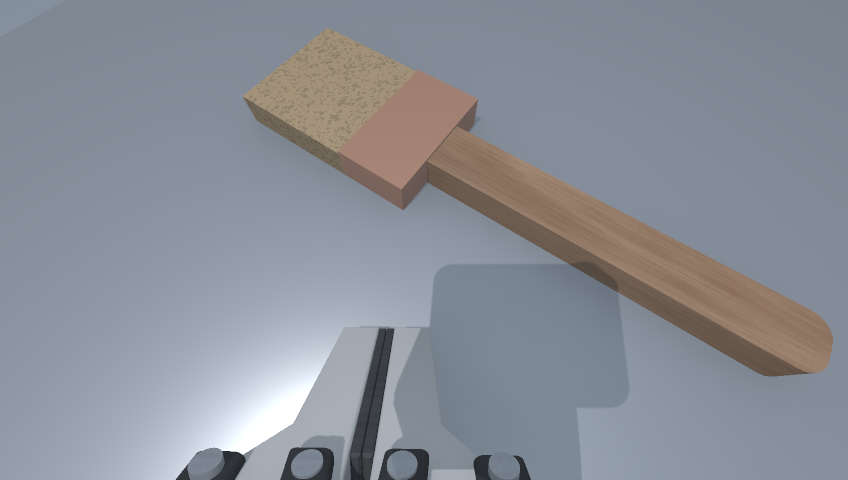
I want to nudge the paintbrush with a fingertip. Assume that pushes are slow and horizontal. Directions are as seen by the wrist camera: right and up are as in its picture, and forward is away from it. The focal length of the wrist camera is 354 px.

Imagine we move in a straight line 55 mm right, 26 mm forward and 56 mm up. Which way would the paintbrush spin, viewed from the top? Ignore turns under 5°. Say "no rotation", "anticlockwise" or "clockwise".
anticlockwise

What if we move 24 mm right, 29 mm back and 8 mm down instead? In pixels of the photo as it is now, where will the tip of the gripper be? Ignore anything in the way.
[498, 436]
